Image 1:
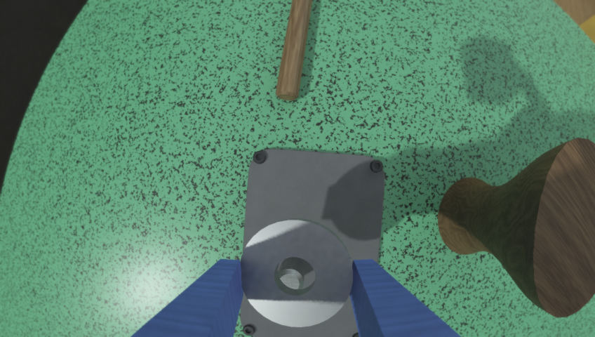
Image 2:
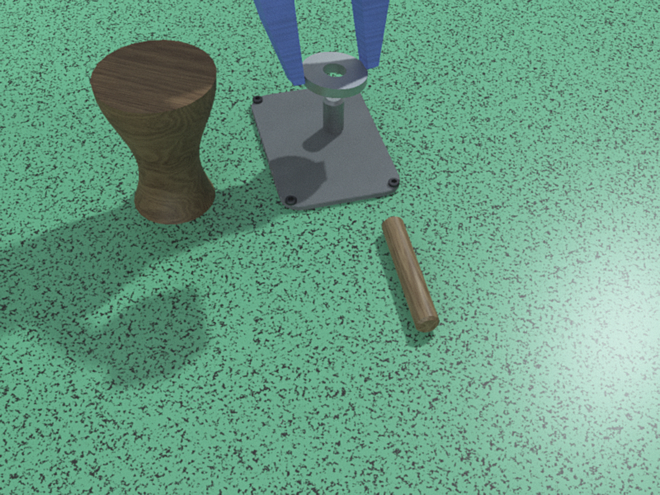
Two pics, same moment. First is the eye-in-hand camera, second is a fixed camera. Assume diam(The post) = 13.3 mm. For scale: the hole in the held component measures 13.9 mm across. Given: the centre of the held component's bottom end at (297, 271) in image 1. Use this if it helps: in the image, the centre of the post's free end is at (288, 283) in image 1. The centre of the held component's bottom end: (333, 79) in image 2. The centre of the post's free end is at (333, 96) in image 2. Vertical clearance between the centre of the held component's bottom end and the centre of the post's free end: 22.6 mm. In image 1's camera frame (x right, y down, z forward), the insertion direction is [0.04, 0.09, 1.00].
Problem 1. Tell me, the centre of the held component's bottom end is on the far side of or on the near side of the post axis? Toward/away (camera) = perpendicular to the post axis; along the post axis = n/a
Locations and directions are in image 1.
Near side

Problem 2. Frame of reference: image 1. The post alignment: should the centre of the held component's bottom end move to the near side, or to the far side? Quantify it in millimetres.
Far side, 13.3 mm

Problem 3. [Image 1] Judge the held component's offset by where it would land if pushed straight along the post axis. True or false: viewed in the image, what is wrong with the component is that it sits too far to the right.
True

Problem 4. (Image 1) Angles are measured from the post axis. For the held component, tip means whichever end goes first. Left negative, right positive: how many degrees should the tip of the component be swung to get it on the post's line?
-5°

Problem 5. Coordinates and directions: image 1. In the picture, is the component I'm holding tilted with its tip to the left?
No
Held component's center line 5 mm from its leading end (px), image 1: (295, 275)
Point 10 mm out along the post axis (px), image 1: (287, 291)
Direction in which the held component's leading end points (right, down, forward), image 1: [0.13, 0.08, 0.99]
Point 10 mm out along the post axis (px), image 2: (333, 83)
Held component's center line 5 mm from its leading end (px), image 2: (334, 71)
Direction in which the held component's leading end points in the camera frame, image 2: [-0.10, 0.71, 0.70]
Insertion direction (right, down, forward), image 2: [-0.01, 0.68, 0.73]
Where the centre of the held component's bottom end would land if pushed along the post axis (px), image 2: (333, 110)
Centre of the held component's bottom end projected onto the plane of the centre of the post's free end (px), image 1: (299, 257)

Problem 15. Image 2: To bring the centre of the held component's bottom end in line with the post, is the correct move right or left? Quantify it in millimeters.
Right, 0.1 mm

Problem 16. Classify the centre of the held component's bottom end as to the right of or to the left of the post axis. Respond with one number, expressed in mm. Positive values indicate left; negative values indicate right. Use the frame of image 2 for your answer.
+0.1

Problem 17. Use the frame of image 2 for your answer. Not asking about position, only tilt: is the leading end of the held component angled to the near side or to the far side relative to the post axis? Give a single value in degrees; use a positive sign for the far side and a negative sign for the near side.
-2

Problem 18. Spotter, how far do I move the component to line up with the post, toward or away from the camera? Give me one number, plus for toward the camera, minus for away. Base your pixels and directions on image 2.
-13.5 mm
